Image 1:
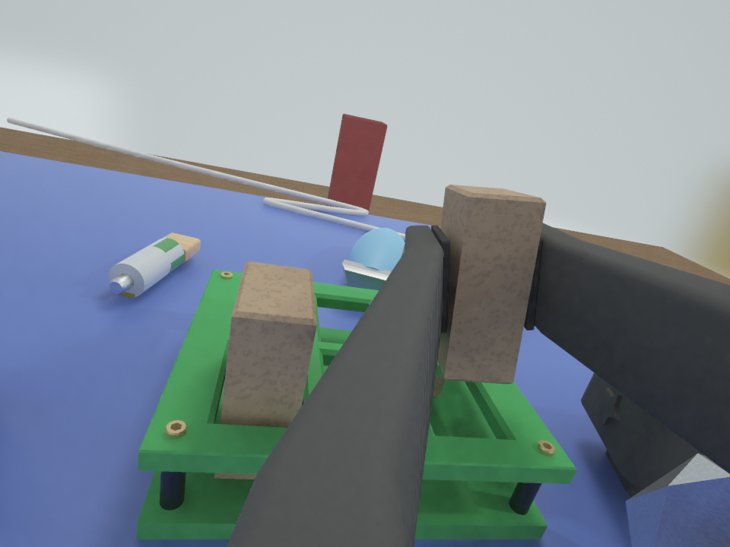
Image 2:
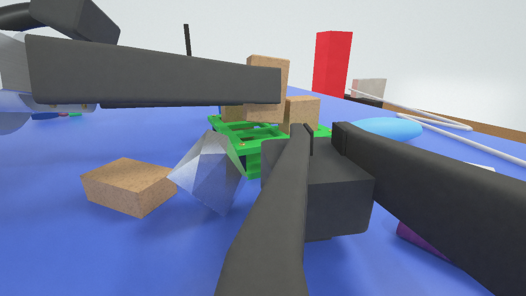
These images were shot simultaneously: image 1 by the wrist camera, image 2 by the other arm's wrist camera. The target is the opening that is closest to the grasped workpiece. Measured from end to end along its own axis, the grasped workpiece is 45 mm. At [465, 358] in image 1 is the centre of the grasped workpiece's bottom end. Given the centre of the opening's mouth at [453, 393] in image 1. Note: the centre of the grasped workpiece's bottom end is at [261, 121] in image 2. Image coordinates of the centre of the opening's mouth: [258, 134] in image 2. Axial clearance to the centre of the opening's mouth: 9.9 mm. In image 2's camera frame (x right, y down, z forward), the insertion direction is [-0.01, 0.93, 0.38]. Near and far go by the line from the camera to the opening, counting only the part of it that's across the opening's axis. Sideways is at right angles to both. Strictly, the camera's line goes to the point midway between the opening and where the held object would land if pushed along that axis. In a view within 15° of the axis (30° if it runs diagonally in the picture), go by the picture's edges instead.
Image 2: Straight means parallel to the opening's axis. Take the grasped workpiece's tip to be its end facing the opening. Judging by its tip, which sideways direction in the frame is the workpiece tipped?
Left

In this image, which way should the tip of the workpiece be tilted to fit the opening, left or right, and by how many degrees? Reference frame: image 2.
Right, 5 degrees

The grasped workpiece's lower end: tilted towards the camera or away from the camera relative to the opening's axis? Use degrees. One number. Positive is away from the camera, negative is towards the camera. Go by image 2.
-9

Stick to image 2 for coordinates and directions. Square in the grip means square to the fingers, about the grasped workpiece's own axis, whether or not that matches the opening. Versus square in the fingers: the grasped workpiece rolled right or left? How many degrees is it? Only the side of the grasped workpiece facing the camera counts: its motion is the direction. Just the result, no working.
0 deg

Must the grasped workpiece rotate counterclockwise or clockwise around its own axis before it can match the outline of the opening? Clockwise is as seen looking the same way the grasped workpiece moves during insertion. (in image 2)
Counterclockwise

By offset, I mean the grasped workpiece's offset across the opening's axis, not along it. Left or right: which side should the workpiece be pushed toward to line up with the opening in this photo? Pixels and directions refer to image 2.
left

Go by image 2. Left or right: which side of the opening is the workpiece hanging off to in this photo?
right
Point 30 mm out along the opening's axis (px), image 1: [487, 297]
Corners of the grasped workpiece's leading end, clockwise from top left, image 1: [430, 337], [480, 341], [507, 384], [446, 380]
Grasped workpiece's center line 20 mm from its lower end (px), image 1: [475, 288]
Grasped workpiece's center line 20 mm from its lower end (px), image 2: [264, 94]
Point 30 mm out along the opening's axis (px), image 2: [257, 94]
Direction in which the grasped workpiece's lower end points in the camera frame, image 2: [-0.09, 0.97, 0.23]
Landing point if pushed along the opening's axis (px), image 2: [261, 134]
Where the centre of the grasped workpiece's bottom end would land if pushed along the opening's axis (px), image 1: [455, 388]

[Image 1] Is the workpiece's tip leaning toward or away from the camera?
It's leaning toward the camera.
